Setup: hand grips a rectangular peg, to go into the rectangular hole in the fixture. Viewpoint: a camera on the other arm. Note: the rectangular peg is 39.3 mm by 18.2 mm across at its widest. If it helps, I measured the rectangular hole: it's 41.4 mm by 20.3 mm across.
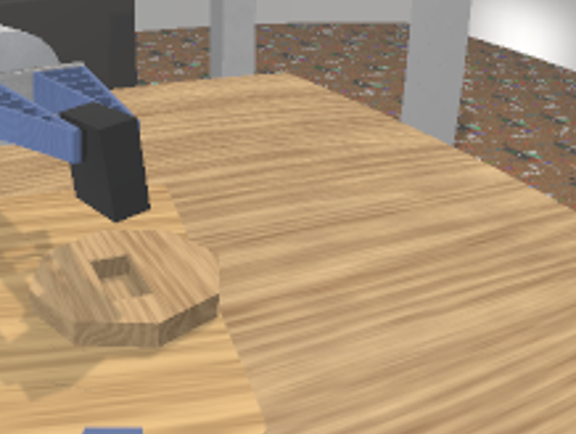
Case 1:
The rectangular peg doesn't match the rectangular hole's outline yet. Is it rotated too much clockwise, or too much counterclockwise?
It's rotated too much counterclockwise.
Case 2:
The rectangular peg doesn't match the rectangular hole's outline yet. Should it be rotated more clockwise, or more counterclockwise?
It should be rotated more clockwise.
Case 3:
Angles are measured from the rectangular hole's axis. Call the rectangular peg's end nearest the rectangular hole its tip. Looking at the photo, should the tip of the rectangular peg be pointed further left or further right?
It should be pointed further left.
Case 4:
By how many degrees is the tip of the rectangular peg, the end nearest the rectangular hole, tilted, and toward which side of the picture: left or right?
6° to the right
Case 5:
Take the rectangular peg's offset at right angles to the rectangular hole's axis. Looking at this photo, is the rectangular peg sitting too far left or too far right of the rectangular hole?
It's sitting too far left.
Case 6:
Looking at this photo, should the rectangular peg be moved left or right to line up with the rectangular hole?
It should be moved right.
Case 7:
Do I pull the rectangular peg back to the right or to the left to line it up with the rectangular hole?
right
